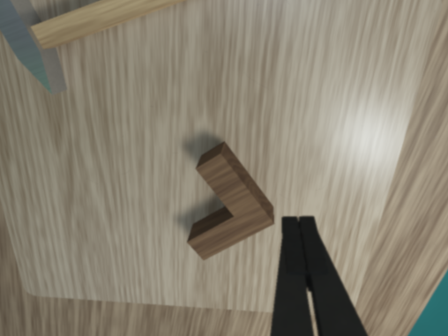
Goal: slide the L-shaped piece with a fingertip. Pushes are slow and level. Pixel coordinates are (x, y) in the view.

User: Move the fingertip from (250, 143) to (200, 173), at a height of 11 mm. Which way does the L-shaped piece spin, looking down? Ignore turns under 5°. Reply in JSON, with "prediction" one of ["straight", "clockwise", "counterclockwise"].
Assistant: {"prediction": "counterclockwise"}
